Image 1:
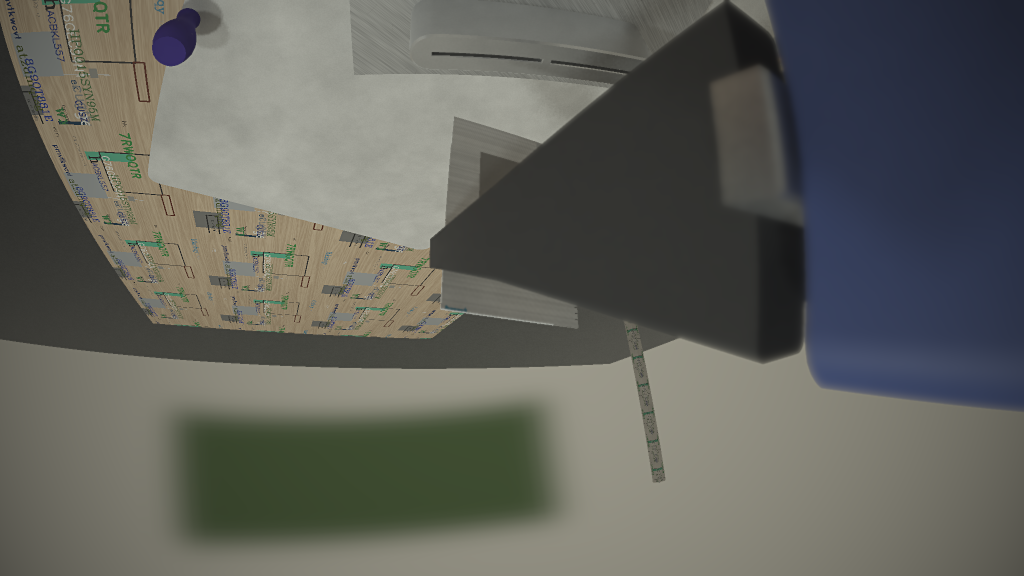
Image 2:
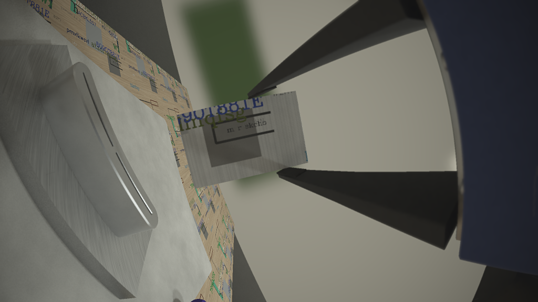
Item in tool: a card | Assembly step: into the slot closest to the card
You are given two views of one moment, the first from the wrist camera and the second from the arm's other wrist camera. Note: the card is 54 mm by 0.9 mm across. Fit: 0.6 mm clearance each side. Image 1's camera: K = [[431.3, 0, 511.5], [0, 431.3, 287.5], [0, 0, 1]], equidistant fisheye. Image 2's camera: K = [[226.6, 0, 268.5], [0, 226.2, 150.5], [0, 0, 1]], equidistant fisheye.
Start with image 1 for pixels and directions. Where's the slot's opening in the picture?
(488, 56)

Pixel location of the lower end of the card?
(510, 133)

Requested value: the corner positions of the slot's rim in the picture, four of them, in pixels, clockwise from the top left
(432, 52), (541, 59), (540, 62), (432, 55)

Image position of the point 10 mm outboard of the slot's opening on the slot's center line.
(490, 69)

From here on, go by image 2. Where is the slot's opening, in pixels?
(134, 185)

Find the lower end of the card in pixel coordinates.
(185, 152)

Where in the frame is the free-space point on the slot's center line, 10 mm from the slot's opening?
(145, 181)

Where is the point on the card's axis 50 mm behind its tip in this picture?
(254, 137)

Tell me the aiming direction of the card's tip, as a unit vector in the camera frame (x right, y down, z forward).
[-0.97, 0.22, -0.14]

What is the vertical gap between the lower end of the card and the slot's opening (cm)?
4.52 cm

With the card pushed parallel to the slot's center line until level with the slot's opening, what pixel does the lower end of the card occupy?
(132, 171)

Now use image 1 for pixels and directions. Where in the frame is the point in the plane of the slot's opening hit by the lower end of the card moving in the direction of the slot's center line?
(499, 69)

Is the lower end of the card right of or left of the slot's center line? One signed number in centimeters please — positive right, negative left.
0.43

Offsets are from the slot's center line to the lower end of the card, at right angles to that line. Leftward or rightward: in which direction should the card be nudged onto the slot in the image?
Leftward

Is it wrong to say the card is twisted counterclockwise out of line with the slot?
Yes

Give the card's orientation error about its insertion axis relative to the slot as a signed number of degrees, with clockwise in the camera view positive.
14°

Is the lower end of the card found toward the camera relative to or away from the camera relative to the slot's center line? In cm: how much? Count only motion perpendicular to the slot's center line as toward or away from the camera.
Away, 1.00 cm

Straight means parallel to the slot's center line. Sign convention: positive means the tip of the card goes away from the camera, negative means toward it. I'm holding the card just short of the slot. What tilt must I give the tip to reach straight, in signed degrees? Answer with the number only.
-2

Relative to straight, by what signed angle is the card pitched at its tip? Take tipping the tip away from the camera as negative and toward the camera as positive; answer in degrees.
-2°

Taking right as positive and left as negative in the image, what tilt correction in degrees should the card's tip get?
-6°

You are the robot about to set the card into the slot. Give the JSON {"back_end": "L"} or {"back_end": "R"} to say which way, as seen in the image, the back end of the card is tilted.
{"back_end": "L"}

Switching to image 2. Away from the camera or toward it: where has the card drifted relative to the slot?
Away from it

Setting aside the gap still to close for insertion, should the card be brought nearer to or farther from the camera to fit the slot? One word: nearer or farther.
nearer
